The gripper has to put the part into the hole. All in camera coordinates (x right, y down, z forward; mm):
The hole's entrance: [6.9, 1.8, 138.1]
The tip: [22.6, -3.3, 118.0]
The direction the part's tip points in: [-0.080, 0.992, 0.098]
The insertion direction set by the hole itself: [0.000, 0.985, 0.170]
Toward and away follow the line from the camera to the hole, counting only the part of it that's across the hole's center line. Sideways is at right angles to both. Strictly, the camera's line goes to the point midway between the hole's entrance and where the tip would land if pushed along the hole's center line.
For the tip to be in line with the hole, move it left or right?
left
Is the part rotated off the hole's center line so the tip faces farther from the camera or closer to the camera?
closer
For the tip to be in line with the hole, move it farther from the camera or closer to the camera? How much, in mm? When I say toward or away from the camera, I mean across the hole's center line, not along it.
farther, 17 mm
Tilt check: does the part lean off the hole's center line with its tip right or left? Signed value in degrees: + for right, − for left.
-4
